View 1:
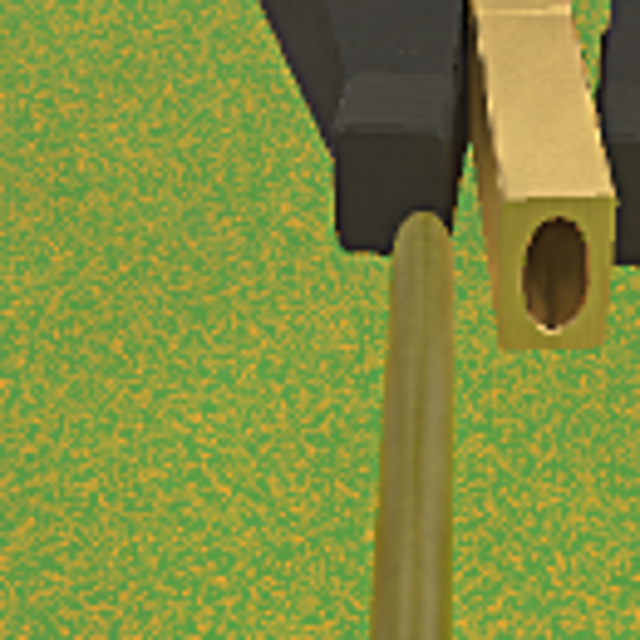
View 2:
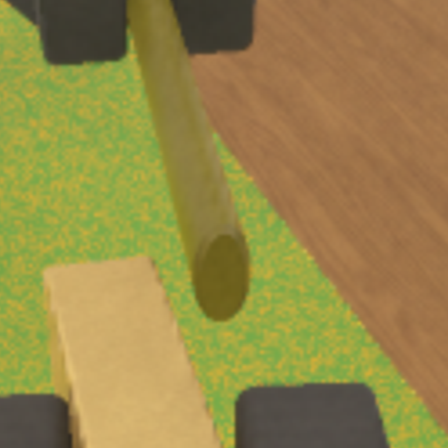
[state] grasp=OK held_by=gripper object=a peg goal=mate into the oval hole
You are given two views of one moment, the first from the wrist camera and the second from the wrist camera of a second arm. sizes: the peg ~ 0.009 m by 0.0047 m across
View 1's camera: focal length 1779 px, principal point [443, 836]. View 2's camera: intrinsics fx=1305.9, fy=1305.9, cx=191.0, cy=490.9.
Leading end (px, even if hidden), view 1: [423, 266]
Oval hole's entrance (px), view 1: [555, 276]
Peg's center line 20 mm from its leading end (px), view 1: [418, 421]
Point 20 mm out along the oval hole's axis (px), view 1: [585, 439]
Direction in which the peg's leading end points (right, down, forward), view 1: [0.01, -0.72, 0.69]
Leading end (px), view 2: [223, 278]
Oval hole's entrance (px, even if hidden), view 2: [103, 335]
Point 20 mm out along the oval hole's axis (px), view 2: [70, 218]
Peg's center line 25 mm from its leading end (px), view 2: [182, 132]
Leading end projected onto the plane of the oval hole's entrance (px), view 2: [229, 292]
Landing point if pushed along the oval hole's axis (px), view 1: [422, 250]
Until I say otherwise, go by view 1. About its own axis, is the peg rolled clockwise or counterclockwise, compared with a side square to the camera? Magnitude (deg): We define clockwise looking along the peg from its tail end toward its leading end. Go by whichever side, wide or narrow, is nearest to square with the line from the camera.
Counterclockwise, 3°
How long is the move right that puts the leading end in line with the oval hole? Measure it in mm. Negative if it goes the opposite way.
9.4
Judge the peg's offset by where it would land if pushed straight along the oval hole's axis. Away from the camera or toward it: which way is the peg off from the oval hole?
toward
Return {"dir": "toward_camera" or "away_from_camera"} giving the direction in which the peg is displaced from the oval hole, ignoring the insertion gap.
{"dir": "toward_camera"}
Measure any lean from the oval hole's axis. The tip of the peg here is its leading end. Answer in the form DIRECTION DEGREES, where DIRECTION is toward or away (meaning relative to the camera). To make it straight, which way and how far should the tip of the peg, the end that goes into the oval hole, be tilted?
toward 4
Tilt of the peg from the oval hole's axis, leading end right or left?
Right
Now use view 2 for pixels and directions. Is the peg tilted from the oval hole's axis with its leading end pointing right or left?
Left
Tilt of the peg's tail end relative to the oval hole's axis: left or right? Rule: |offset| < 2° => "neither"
Right
